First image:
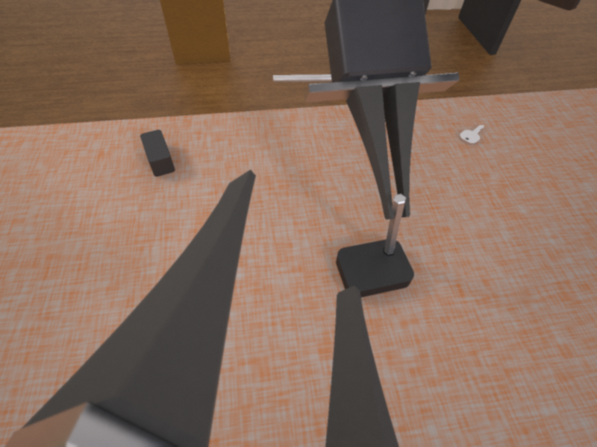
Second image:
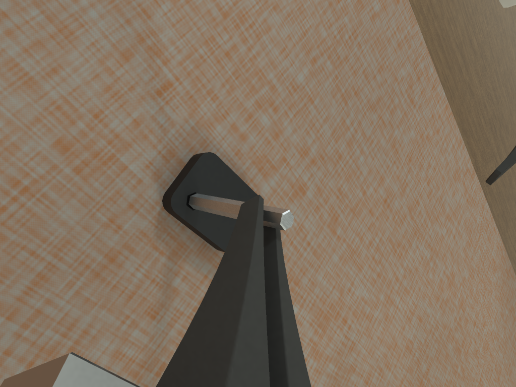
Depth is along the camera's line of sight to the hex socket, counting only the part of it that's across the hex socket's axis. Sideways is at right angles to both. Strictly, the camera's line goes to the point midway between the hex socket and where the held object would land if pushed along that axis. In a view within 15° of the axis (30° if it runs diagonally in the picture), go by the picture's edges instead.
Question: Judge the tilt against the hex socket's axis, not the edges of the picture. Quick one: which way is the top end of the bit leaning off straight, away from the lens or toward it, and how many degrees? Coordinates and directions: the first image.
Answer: Toward the lens, 5°
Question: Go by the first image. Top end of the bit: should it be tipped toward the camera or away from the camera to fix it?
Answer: away
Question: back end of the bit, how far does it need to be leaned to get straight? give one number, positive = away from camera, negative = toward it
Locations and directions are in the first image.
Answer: +5°
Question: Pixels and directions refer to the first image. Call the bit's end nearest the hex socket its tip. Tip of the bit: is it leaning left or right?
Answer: Right.
